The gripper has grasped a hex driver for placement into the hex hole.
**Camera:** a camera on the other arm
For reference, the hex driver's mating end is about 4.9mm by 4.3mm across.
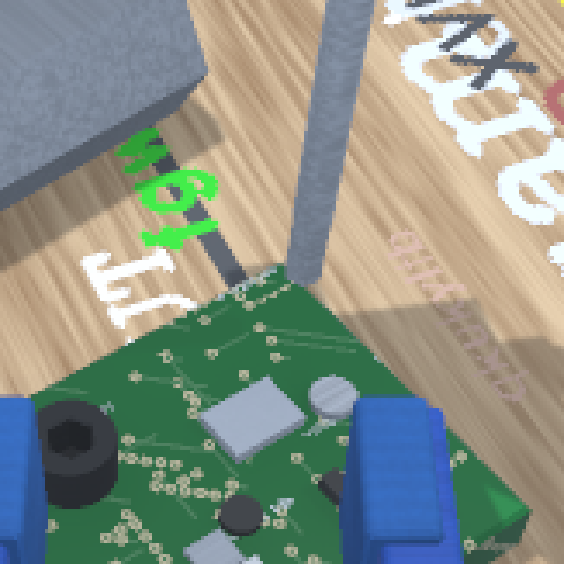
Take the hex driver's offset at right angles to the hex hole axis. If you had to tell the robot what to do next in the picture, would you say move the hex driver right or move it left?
I'd say move it left.

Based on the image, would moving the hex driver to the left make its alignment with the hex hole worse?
No

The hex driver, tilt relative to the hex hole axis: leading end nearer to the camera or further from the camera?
Further

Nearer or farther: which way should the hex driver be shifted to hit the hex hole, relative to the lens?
Nearer

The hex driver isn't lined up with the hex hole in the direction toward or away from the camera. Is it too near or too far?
Too far
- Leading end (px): [302, 273]
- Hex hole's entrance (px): [70, 437]
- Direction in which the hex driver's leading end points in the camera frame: [-0.05, 0.51, 0.86]
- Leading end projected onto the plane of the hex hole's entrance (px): [300, 286]
